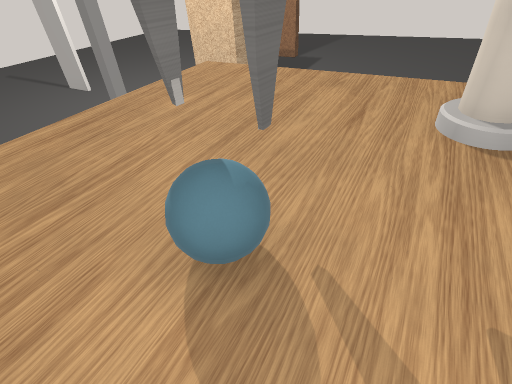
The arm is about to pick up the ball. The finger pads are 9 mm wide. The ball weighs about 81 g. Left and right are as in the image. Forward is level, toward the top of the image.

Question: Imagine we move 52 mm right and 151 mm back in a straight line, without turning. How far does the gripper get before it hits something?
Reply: About 105 mm
